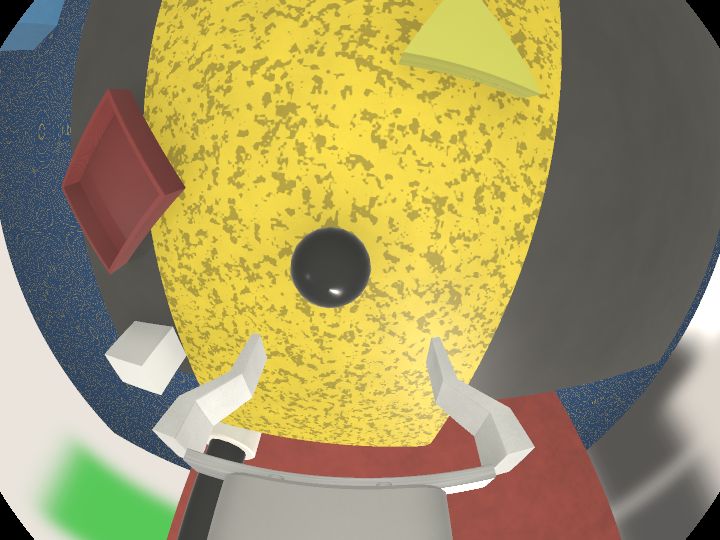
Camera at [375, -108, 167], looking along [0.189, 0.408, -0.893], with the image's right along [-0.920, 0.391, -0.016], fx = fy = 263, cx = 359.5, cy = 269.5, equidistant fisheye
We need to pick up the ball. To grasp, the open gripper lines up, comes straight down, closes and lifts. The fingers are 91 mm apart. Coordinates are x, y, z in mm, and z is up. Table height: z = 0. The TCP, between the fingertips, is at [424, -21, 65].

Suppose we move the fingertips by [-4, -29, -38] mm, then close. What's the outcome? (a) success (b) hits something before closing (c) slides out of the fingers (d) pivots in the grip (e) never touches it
a
